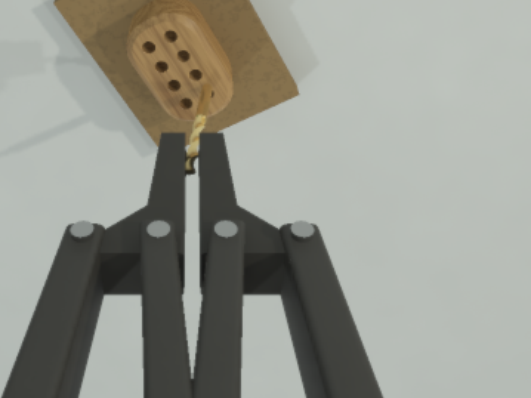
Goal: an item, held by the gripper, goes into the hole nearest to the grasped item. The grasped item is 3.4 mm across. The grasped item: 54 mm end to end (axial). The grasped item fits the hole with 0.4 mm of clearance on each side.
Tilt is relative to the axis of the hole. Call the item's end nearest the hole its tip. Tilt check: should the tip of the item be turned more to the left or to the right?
left
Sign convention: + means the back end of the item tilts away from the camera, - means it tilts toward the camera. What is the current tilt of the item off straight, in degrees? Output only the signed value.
-9.5
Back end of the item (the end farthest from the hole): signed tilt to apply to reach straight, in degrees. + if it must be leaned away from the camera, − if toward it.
9.5°
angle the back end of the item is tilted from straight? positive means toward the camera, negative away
+9.5°
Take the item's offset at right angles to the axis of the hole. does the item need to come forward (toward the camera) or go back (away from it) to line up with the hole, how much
back, 2 mm
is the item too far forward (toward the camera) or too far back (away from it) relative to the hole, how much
too far forward, 2 mm
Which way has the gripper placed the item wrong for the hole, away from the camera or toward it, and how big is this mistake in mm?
Toward the camera, 2 mm.
